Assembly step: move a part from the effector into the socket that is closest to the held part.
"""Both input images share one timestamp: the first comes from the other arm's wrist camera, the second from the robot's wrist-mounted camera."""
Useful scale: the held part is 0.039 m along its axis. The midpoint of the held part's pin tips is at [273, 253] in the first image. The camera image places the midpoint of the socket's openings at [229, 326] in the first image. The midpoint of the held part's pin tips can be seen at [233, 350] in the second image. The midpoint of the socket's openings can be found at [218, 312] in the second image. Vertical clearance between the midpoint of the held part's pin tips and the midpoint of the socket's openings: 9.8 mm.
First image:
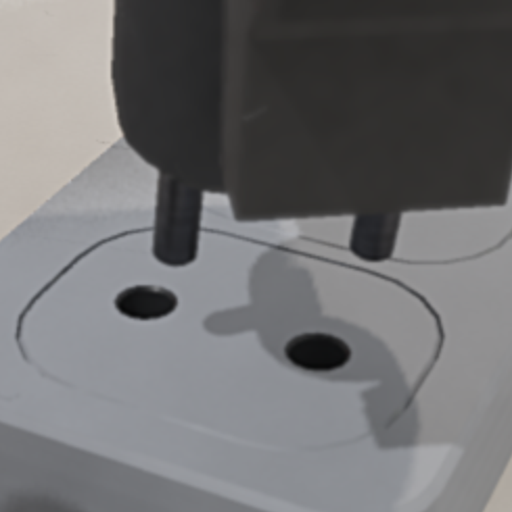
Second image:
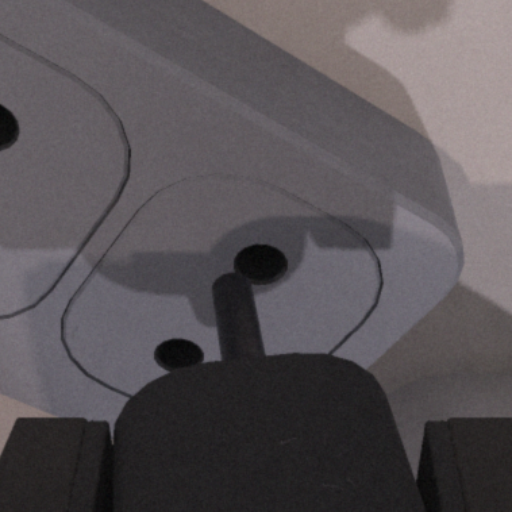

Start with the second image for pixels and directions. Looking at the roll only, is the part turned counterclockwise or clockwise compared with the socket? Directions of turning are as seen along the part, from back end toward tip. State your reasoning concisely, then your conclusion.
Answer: Across its tip, its midline runs from [215, 351] to [251, 348]
Matched to the socket, that would run from [217, 344] to [248, 356]
So it's rolled about 34° counterclockwise
=> Counterclockwise

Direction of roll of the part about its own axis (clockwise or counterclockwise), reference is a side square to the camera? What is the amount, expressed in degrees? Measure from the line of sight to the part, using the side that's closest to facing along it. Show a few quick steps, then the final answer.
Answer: Across its tip, its midline runs from [215, 351] to [251, 348]
Square to the camera, that would run from [215, 353] to [251, 346]
So it's rolled about 5° clockwise
=> 5° clockwise

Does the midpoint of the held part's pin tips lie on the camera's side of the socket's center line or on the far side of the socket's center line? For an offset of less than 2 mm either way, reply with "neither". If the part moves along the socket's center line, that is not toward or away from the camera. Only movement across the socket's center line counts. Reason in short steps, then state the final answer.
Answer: The second image: tip at [233, 350], socket at [218, 312]
The first image: tip at [273, 253], socket at [229, 326]
Let g be the gap along the axis, d the offset away from the second image's camera, and s the offset to the right in the second image
s ≈ 2.0 mm
In the second image it looks 4.1 mm out along the axis: 0.7 g + 0.71 d - 0.01 s = 4.1
In the first image it looks 4.0 mm across the axis (right is positive): -0.99 d + 0.1 s = 4.0
Solving: g = 9.8 mm, d = -3.8 mm
=> Camera's side

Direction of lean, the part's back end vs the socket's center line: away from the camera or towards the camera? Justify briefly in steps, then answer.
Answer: If it were straight, the part would be seen about 47° from end-on
It's seen about 44° from end-on
Its back end leans 47 - 44 = 3° towards the camera, so its tip points away from the camera
=> Towards

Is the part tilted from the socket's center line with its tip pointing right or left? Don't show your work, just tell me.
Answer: Left
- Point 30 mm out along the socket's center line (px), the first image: [237, 48]
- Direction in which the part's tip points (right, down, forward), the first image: [-0.07, 0.73, 0.68]
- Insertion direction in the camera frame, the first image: [0.00, 0.81, 0.58]
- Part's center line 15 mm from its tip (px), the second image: [250, 454]
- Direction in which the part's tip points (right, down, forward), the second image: [-0.14, -0.54, 0.83]
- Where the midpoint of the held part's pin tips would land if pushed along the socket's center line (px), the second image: [235, 291]
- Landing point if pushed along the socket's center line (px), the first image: [269, 336]
